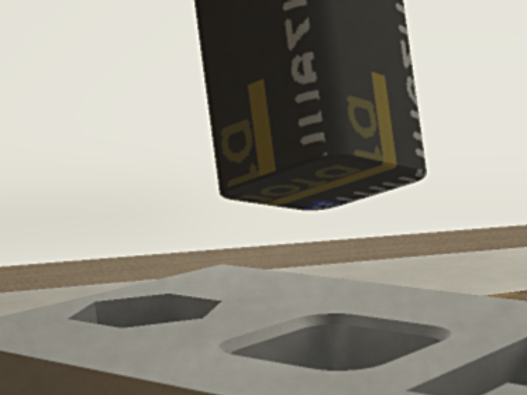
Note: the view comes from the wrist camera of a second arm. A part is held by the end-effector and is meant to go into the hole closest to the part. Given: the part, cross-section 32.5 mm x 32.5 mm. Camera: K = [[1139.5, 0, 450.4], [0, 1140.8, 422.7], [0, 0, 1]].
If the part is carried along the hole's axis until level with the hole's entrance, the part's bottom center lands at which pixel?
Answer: (332, 340)
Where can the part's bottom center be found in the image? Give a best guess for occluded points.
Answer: (324, 186)
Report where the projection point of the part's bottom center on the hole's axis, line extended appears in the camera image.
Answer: (329, 185)
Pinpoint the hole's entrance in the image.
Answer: (336, 339)
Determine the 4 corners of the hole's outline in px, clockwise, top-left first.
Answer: (212, 347), (323, 312), (455, 331), (352, 372)
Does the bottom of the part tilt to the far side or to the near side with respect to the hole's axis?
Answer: Near side
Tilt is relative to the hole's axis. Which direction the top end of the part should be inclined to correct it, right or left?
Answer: It should be inclined to the right.
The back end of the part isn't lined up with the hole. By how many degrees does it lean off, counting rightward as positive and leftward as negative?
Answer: -5°
